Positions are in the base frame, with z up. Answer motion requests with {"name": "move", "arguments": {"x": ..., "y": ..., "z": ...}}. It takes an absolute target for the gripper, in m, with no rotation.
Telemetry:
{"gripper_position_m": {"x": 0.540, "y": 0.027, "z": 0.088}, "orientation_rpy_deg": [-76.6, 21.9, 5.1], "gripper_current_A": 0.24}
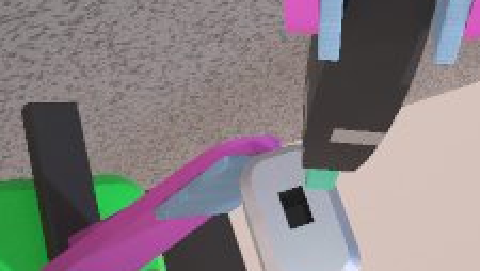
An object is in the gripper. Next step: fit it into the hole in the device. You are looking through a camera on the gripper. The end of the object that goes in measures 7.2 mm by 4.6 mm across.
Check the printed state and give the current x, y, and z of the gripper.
{"x": 0.540, "y": 0.027, "z": 0.088}
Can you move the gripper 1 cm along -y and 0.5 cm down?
{"name": "move", "arguments": {"x": 0.540, "y": 0.017, "z": 0.083}}
